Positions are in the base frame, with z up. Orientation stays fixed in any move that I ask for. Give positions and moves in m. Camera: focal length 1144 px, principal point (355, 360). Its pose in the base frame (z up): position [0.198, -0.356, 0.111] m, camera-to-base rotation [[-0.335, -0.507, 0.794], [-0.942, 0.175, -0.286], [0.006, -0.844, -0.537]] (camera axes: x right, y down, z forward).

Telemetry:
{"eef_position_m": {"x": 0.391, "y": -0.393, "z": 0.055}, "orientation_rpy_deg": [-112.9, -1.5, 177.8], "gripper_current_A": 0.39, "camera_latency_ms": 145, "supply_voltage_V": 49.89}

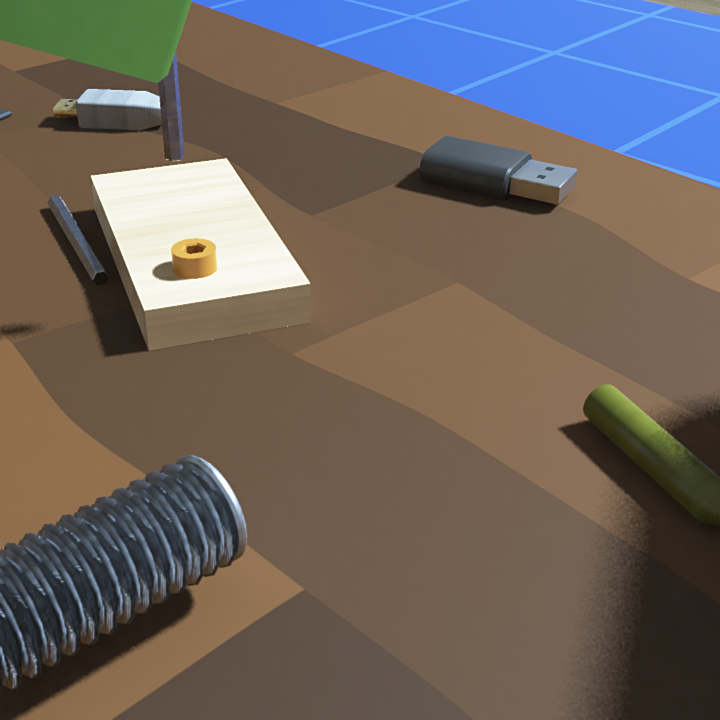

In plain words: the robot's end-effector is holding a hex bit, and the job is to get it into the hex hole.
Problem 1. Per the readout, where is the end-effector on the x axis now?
0.391 m
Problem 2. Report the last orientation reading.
[-112.9, -1.5, 177.8]
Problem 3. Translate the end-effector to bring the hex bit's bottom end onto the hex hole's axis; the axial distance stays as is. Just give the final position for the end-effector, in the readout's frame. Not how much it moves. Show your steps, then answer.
Now at {"x": 0.391, "y": -0.393, "z": 0.055}
Move by {"x": 0.000, "y": -0.002, "z": 0.000}
x: 0.391 + 0.000 = 0.391
y: -0.393 - 0.002 = -0.395
z: 0.055 + 0.000 = 0.055
So: {"x": 0.391, "y": -0.395, "z": 0.055}
